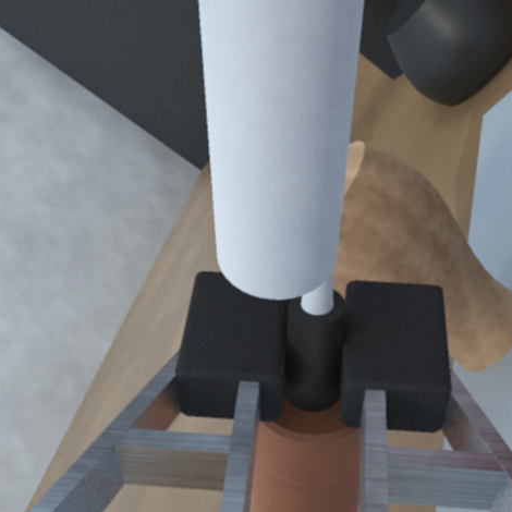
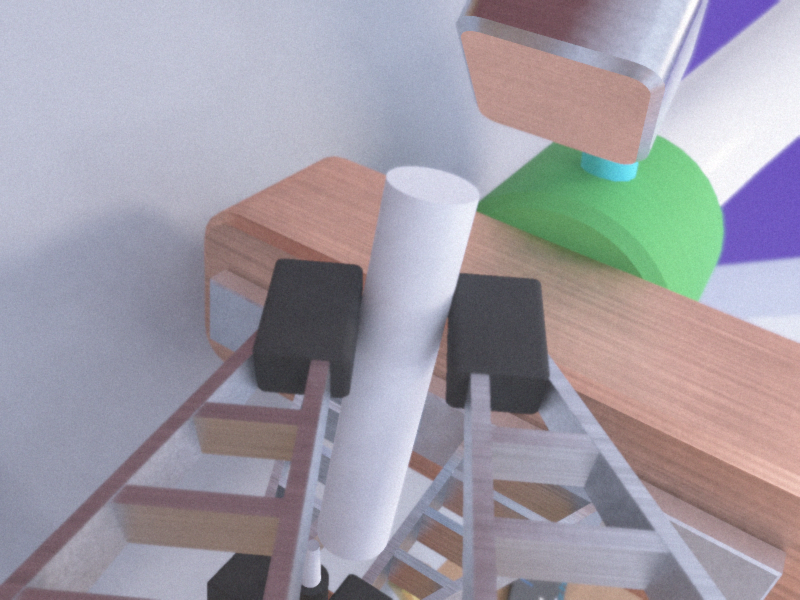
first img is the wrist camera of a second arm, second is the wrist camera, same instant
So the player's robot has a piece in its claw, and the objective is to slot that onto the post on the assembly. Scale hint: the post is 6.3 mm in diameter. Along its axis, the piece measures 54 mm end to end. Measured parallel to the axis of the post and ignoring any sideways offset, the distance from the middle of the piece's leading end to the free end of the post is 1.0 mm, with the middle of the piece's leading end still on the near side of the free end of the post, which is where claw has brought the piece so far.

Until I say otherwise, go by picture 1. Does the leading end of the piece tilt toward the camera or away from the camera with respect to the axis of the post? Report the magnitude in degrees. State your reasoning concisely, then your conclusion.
If it were straight, the piece would be seen about 51° from end-on
It's seen about 42° from end-on
Its back end leans 51 - 42 = 9° toward the camera, so its leading end points away from the camera
Final answer: Away, 9°
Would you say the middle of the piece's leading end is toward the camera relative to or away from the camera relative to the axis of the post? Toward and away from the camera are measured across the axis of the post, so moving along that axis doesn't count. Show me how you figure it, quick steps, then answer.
Picture 1: leading end at (277, 254), post at (321, 235)
Picture 2: leading end at (352, 533), post at (312, 545)
Let g be the gap along the axis, d the offset away from picture 1's camera, and s the offset to the right in picture 1
s ≈ -3.9 mm
In picture 1 it looks -1.9 mm out along the axis: 0.8 g + 0.6 d + 0.02 s = -1.9
In picture 2 it looks 2.0 mm out along the axis: 0.54 g - 0.72 d + 0.43 s = 2.0
Solving: g = 1.0 mm, d = -4.4 mm
Final answer: Toward
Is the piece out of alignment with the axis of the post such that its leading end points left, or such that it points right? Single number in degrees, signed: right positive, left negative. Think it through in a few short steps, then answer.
Leading end at (277, 254)
20 mm back along its center line: (280, 58)
If it were straight, that would be at (280, 33)
The difference has a component of 1.9 px right
At about 14.44 px/mm, that's 1.9 / 14.44 = 0.1 mm
Its back end leans asin(0.1 / 20) = 0° that way
Final answer: 0
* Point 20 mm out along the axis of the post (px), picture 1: (334, 23)
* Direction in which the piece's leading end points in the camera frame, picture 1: [-0.02, 0.60, 0.80]
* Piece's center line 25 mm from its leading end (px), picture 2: (383, 396)
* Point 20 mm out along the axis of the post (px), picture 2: (320, 454)
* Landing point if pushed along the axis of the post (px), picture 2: (351, 537)
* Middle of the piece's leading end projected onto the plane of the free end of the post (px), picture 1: (277, 263)
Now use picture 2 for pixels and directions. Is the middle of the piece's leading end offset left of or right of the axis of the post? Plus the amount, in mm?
Right, 5.5 mm
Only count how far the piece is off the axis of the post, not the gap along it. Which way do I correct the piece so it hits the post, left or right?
left
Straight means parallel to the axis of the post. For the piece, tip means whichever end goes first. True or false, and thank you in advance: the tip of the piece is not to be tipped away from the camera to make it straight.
False
